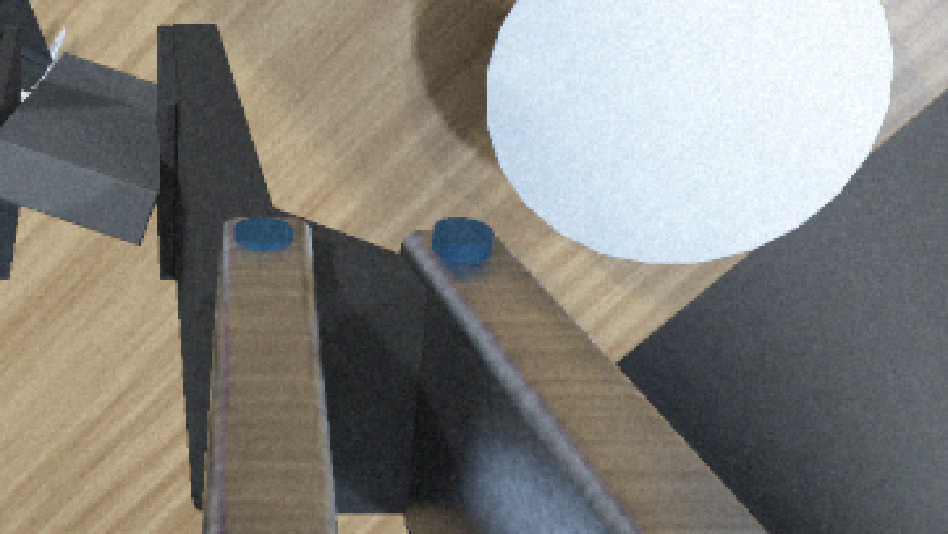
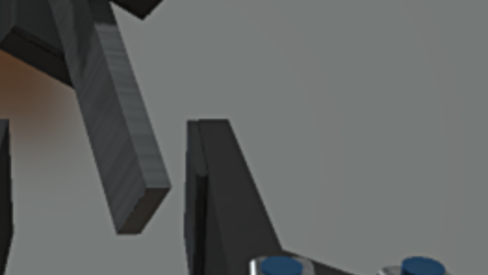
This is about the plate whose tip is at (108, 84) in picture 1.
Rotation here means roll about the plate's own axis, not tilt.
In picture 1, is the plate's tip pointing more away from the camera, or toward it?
Away

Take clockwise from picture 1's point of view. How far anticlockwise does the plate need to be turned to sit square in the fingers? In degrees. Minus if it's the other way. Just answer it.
18.5
